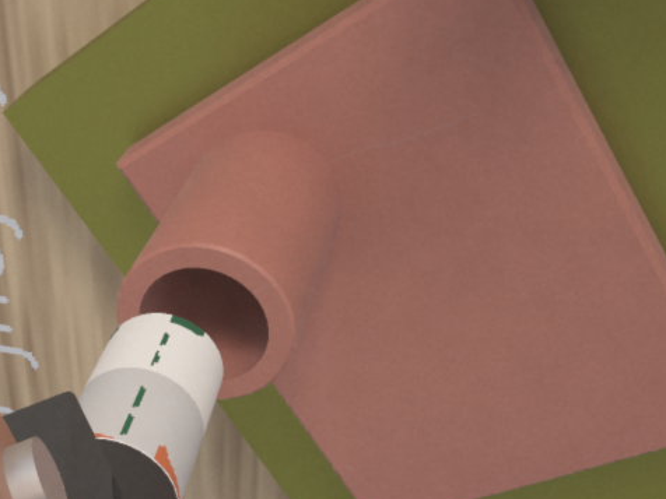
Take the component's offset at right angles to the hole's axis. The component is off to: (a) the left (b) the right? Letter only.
a
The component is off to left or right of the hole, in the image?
Left
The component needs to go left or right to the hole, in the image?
Right
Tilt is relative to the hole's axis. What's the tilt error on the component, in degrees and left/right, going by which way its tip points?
3° left
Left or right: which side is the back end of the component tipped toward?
Right
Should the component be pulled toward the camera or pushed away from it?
pulled
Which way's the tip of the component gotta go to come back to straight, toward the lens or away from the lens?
Toward
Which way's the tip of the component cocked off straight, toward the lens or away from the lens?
Away
